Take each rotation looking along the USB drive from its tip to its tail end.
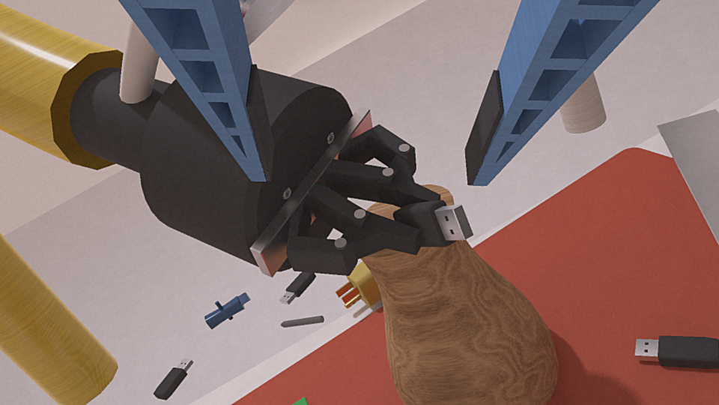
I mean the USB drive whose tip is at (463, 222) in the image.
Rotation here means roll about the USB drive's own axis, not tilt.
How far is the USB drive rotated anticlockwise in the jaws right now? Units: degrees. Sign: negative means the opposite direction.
-25

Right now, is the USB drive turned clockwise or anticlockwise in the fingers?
clockwise
